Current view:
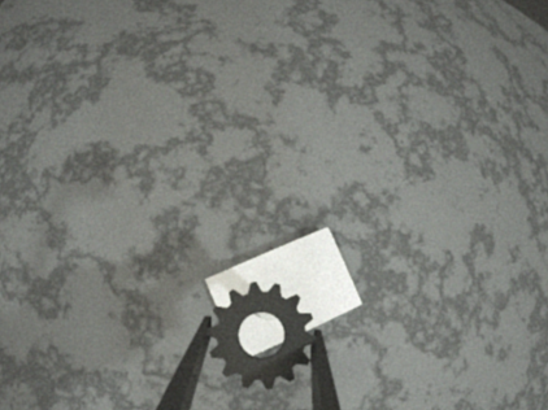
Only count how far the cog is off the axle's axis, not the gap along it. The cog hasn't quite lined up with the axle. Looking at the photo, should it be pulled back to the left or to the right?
It should be pulled back to the right.
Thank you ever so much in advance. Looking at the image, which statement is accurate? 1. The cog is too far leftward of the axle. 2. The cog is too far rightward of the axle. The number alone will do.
1
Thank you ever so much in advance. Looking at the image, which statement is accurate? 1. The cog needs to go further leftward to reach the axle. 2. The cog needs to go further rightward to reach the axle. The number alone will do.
2
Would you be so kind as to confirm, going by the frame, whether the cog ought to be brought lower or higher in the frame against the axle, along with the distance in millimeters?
Higher, 10.1 mm
